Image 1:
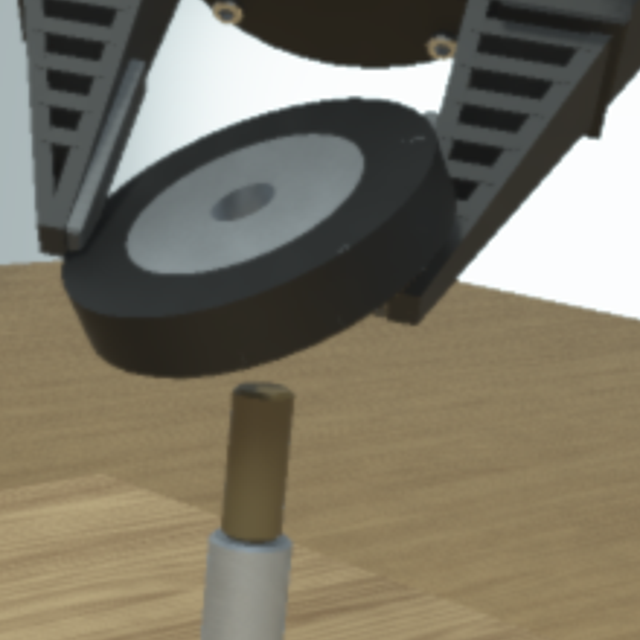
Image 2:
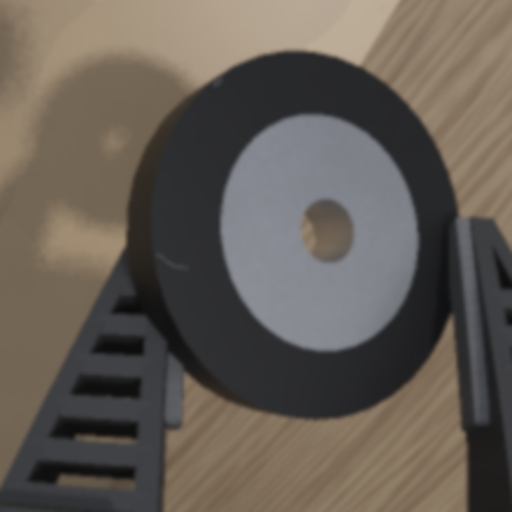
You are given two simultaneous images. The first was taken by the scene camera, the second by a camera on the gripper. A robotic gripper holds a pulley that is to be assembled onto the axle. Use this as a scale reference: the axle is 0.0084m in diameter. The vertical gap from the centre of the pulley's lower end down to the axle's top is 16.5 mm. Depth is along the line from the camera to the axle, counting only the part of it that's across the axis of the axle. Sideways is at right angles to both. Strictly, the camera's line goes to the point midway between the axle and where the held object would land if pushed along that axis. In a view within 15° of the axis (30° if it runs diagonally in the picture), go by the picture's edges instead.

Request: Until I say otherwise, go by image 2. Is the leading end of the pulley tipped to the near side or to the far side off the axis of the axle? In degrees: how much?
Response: Far side, 8.1°
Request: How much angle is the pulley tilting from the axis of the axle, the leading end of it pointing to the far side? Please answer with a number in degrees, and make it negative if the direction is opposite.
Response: 8.1
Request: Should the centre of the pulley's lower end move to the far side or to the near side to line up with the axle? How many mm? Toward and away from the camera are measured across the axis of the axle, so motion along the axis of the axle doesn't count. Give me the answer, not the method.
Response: Far side, 0.8 mm
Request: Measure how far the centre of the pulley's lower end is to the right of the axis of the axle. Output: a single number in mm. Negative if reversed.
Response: 1.2
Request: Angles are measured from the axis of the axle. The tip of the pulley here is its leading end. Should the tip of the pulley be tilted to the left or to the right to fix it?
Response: The tip should be tilted to the right.
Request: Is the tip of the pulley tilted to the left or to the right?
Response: The tip is tilted to the left.
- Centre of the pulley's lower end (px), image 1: (268, 266)
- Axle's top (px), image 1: (263, 387)
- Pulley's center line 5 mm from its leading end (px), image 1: (255, 234)
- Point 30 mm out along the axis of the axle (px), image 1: (283, 161)
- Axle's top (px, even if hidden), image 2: (267, 216)
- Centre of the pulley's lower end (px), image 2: (289, 238)
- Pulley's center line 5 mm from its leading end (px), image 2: (308, 234)
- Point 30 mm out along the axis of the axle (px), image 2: (303, 278)
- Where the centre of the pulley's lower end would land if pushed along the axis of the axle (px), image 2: (271, 209)
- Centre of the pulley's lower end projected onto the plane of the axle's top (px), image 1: (257, 389)
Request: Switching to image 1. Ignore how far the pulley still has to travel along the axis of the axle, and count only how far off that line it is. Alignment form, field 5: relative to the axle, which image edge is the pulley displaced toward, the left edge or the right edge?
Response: Left edge
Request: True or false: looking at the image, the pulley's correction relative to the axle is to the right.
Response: True
